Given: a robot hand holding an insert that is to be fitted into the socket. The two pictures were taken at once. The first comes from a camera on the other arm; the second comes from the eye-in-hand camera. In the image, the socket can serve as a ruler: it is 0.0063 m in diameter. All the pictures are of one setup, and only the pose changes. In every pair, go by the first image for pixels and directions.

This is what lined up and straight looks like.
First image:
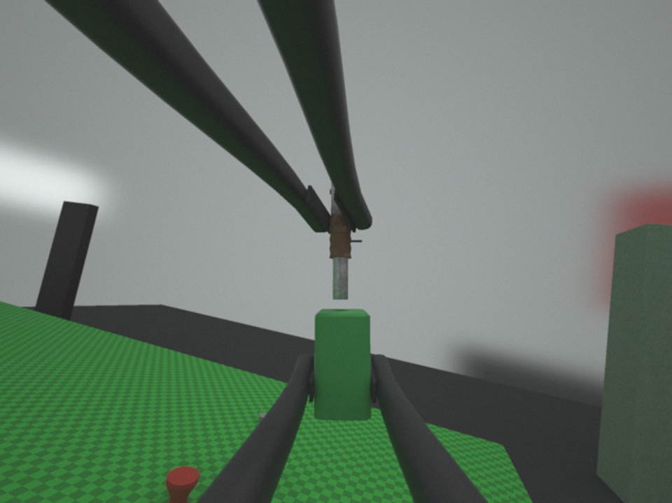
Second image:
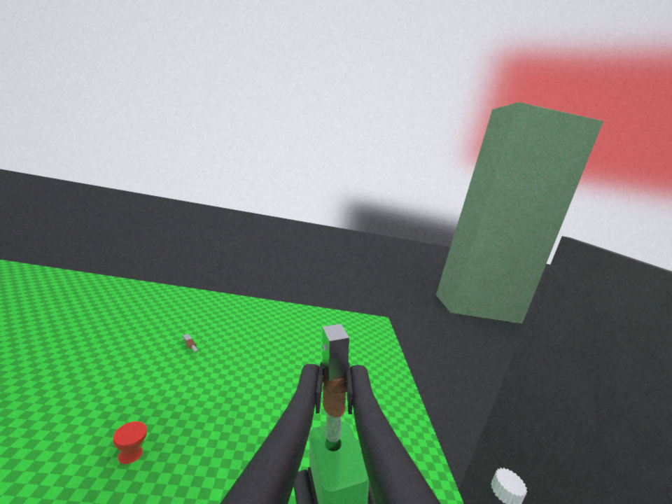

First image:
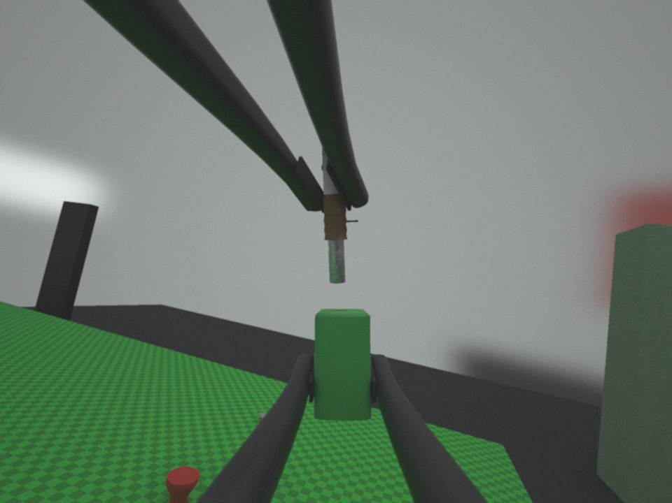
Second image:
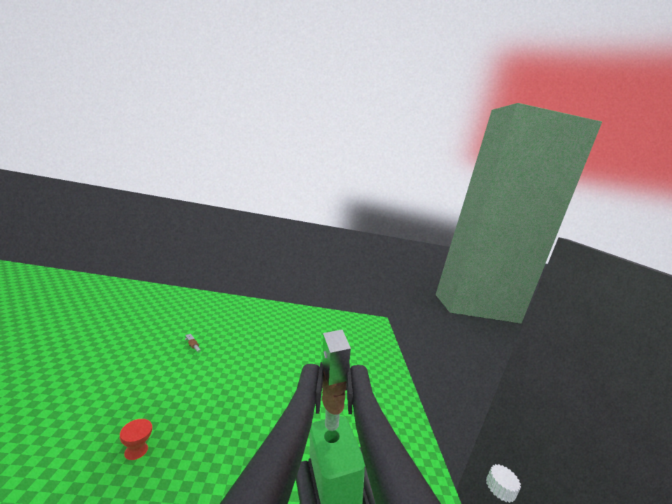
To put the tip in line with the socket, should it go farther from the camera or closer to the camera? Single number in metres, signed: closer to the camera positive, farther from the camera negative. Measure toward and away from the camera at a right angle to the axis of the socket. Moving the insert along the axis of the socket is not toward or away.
-0.003

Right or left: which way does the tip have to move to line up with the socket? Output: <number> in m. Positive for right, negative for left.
+0.001

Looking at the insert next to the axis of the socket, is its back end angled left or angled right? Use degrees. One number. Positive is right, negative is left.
-2

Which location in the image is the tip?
x=337, y=282

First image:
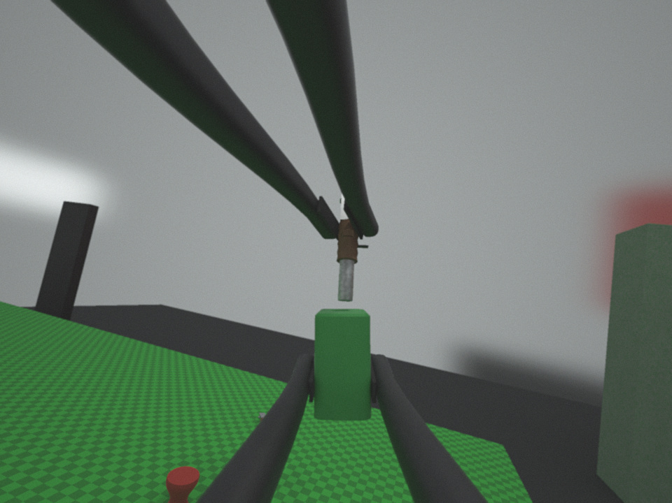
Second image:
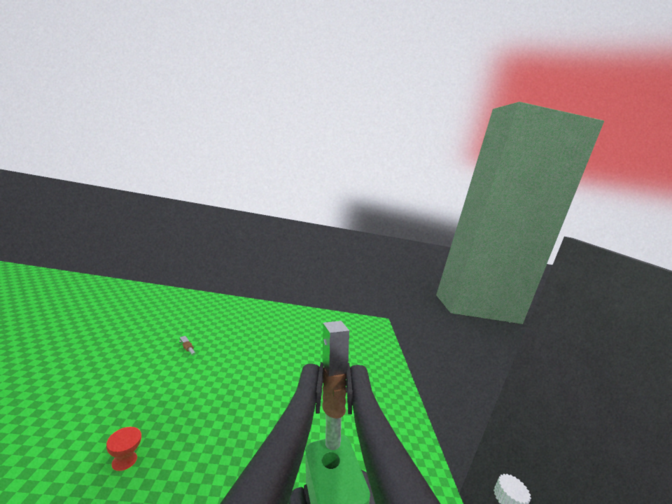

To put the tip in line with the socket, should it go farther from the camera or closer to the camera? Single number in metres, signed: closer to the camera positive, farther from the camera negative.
+0.003

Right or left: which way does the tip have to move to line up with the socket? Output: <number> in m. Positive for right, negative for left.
-0.002

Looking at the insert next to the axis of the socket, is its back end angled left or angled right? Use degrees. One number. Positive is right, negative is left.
+3

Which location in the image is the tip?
x=345, y=300

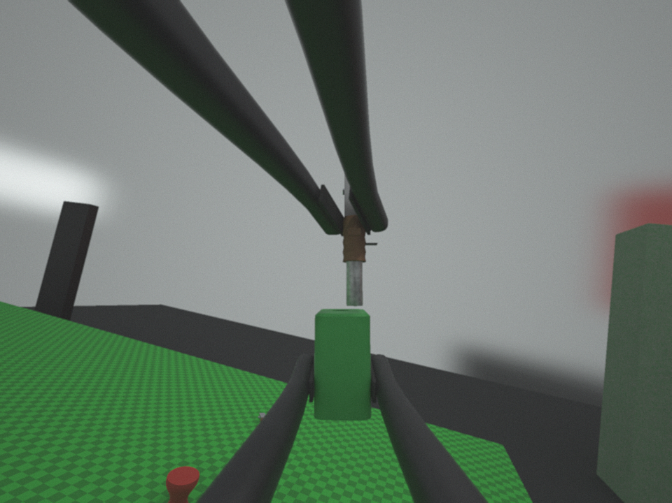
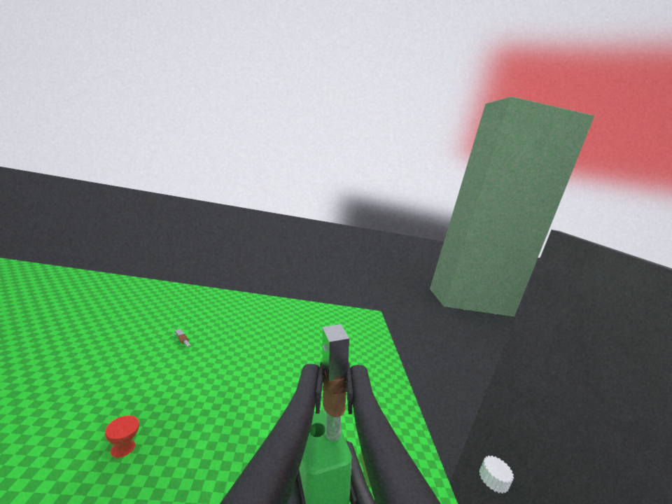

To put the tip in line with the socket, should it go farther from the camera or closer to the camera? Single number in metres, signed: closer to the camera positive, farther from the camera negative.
-0.005

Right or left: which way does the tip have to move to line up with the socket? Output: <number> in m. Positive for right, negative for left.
-0.005

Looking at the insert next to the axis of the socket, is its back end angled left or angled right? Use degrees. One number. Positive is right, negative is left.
0

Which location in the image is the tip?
x=354, y=305

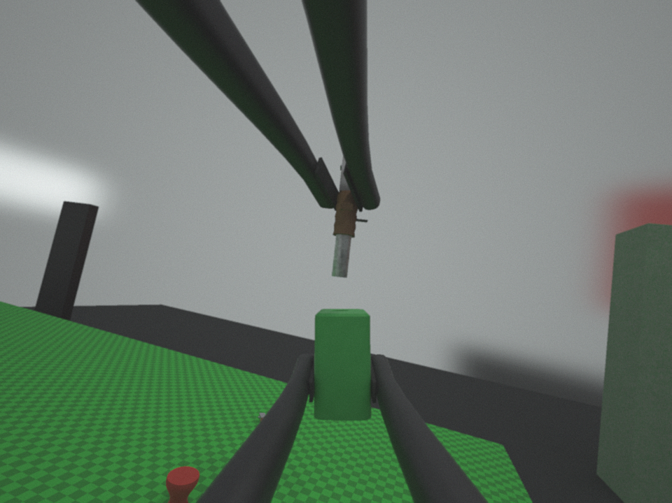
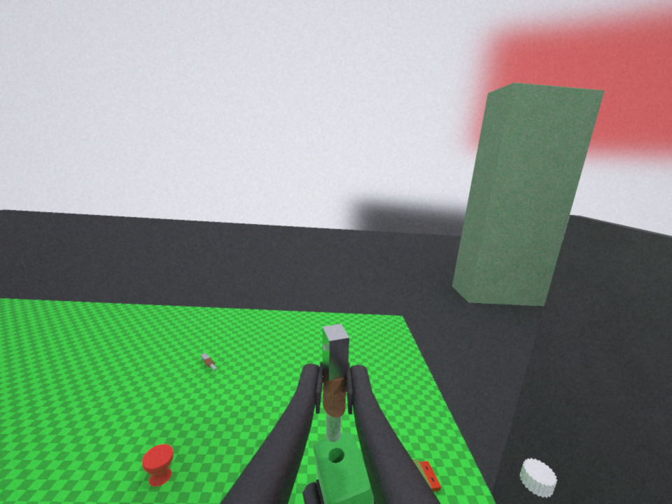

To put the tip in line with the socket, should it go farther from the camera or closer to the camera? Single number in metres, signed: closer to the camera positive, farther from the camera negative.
-0.001

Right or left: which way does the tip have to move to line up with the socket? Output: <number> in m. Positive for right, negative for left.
0.000

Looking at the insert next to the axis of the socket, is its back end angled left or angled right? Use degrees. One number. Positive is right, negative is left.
+6

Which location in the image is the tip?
x=339, y=277
